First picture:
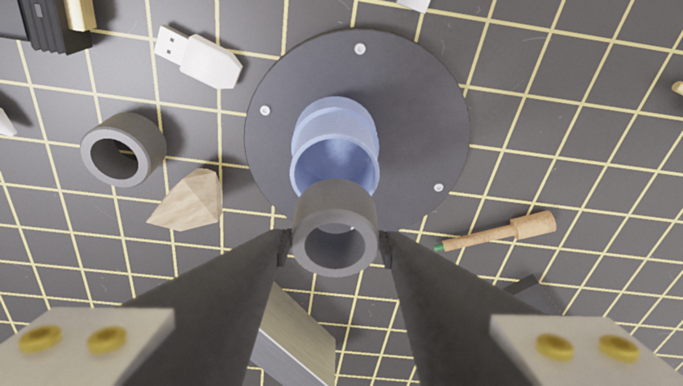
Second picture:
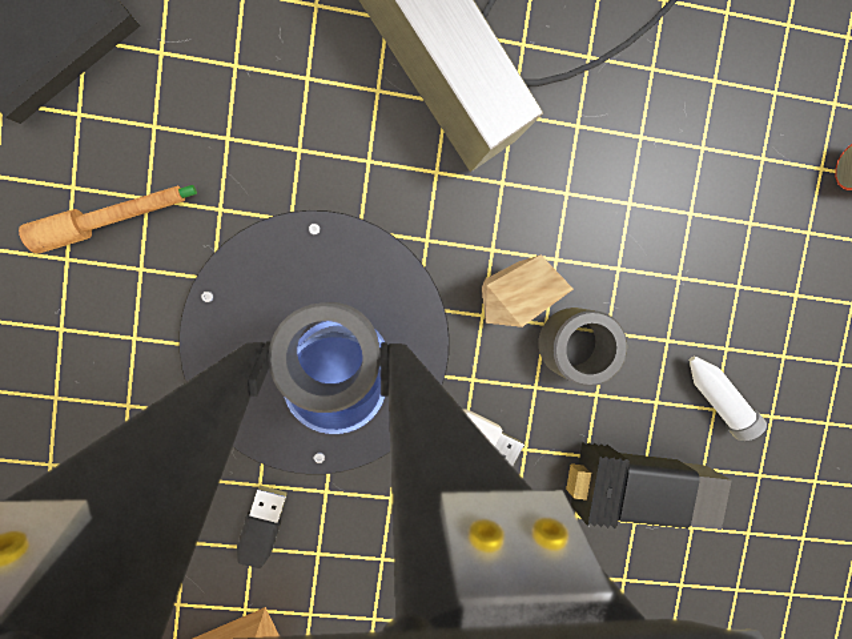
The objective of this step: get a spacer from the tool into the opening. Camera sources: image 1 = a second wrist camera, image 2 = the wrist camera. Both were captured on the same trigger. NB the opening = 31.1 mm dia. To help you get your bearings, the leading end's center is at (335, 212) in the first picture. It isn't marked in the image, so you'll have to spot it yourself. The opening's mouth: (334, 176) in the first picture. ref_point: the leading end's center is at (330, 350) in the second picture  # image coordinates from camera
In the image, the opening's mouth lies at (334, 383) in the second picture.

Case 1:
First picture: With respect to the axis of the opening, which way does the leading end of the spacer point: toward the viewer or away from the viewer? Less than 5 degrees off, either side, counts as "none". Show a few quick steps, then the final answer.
If it were straight, the spacer would be seen about 34° from end-on
It's seen about 36° from end-on
Its back end leans 36 - 34 = 2° away from the viewer, so its leading end points toward the viewer
=> none
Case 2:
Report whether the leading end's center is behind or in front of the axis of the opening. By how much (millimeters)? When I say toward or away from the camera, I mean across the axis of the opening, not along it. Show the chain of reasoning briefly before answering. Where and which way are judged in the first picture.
The first picture: leading end at (335, 212), opening at (334, 176)
The second picture: leading end at (330, 350), opening at (334, 383)
Let g be the gap along the axis, d the offset away from the first picture's camera, and s the offset to the right in the first picture
s ≈ 0.6 mm
In the first picture it looks 13.9 mm out along the axis: 0.48 g + 0.88 d = 13.9
In the second picture it looks -9.1 mm out along the axis: 0.23 g - 0.91 d + 0.36 s = -9.1
Solving: g = 7.0 mm, d = 12.0 mm
=> 12.0 mm behind
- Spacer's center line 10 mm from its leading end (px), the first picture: (335, 229)
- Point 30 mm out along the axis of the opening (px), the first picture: (333, 222)
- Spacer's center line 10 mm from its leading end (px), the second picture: (327, 354)
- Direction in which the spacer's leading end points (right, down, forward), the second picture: [-0.09, -0.05, 0.99]
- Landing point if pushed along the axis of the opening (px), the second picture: (332, 347)
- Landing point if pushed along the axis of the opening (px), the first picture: (335, 202)
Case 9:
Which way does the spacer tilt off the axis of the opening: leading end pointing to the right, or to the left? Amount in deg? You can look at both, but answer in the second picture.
0 degrees
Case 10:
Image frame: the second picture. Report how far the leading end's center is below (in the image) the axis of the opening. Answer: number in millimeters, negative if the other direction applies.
-12.0
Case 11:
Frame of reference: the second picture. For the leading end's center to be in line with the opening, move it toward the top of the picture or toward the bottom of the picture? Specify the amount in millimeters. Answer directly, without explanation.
12.0 mm down
